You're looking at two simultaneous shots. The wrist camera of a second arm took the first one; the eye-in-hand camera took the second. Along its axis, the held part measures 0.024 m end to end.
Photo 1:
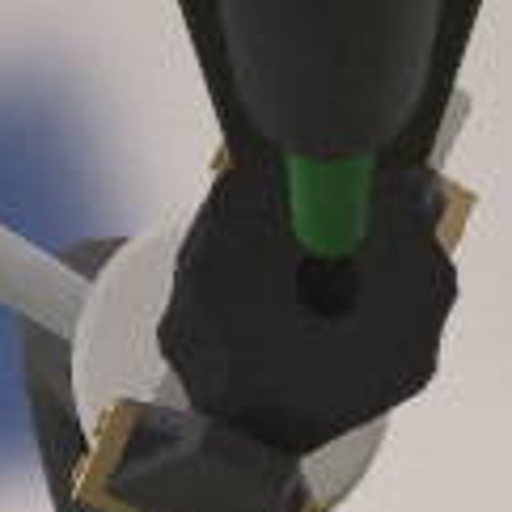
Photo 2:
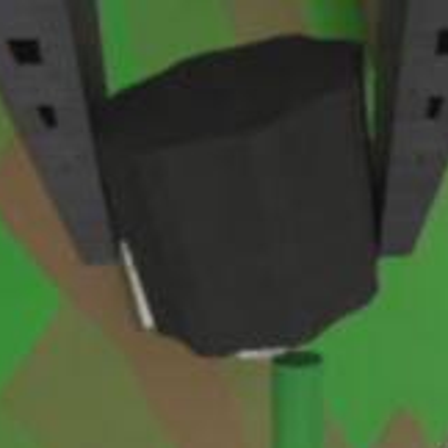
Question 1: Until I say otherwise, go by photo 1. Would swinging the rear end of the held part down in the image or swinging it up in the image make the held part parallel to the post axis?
up

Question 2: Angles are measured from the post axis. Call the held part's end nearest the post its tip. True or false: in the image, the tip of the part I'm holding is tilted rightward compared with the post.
True

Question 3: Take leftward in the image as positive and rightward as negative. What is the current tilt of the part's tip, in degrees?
-17°

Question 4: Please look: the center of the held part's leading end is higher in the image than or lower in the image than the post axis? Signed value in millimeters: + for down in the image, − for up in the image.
4

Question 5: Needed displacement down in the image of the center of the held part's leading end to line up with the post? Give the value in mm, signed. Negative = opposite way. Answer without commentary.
-4
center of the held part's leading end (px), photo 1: (328, 283)
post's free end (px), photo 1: (330, 219)
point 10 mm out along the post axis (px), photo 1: (330, 245)
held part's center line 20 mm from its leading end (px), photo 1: (284, 328)
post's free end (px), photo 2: (297, 358)
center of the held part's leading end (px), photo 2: (266, 291)
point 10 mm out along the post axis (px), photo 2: (296, 281)
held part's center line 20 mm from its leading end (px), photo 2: (230, 124)
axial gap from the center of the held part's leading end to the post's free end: 8 mm
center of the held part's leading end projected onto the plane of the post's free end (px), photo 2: (268, 355)
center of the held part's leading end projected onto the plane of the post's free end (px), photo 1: (328, 264)

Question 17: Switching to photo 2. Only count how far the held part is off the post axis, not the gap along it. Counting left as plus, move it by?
-4 mm
